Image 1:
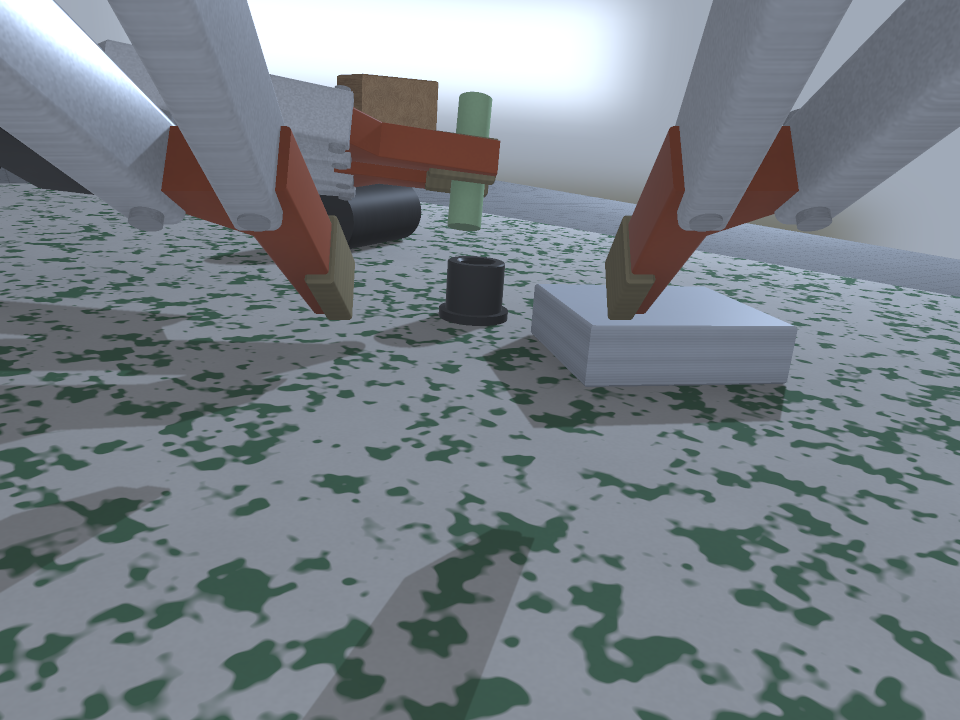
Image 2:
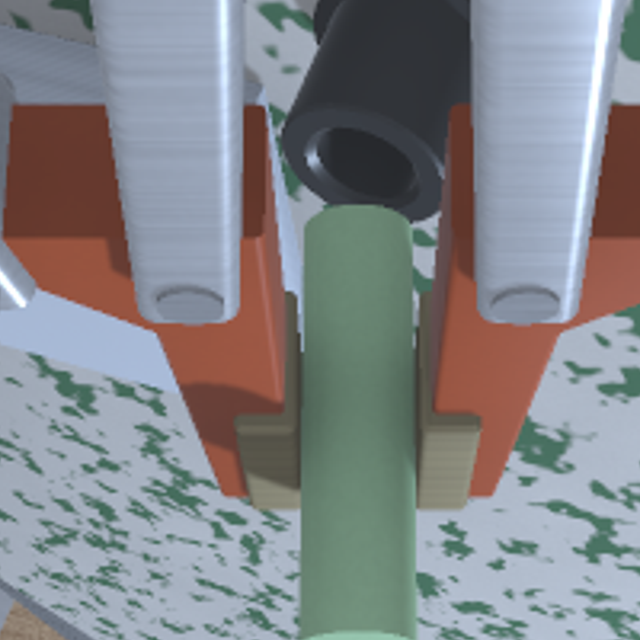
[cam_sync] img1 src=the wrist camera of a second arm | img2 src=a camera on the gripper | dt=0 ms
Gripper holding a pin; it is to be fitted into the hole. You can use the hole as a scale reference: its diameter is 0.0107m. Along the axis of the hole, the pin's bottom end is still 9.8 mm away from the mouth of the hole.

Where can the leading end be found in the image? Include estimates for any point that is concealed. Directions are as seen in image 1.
(463, 227)
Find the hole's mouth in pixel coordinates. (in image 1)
(476, 260)
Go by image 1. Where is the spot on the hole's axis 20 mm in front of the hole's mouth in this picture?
(480, 195)
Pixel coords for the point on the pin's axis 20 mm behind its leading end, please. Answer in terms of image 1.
(469, 163)
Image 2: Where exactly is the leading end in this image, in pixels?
(358, 232)
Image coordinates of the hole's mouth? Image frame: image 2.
(362, 169)
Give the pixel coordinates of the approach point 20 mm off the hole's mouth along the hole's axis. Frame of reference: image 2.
(292, 333)
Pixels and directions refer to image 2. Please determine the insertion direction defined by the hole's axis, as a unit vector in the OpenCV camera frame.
[0.34, -0.88, 0.33]
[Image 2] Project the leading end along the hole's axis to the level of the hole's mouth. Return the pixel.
(392, 151)
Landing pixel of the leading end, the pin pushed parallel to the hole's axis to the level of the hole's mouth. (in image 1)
(462, 258)
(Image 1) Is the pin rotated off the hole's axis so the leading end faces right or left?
left
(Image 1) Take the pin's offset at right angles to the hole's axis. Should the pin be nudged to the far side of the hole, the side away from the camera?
No
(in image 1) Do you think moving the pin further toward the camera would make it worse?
No
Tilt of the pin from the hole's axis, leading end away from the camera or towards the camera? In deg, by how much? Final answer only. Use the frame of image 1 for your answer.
20° towards
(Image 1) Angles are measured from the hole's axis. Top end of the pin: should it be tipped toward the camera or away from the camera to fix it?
toward
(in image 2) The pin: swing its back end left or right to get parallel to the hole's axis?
left
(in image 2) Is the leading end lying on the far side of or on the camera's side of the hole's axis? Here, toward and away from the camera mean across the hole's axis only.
camera's side
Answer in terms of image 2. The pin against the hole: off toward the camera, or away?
toward the camera
